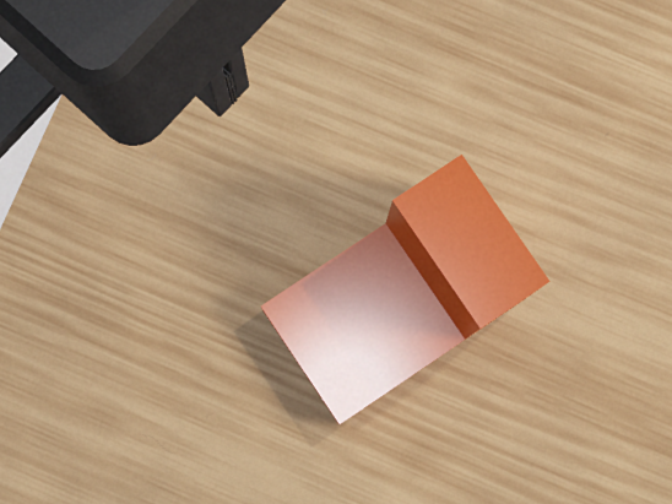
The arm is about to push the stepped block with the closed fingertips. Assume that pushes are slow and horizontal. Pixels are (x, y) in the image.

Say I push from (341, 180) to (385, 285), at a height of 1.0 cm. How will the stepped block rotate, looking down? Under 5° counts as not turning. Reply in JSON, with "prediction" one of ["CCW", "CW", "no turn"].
{"prediction": "CCW"}
